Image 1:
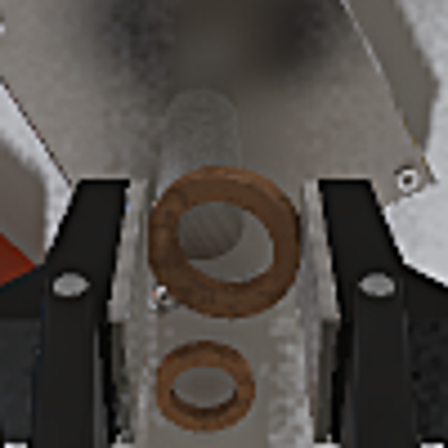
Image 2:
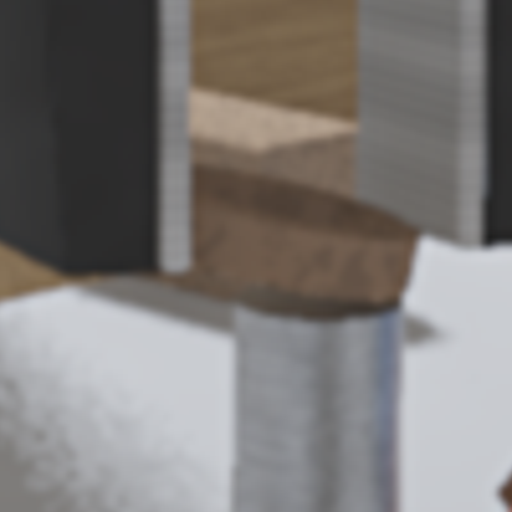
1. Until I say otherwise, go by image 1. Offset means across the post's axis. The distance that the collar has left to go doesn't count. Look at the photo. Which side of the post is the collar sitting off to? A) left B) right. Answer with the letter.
B

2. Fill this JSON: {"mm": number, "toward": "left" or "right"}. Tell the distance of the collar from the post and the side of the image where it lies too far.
{"mm": 4.8, "toward": "right"}

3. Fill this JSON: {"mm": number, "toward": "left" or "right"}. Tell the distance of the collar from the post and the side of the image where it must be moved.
{"mm": 4.8, "toward": "left"}

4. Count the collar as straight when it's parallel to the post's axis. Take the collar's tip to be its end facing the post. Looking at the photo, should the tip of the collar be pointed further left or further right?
It should be pointed further left.

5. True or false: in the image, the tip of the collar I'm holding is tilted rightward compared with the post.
True
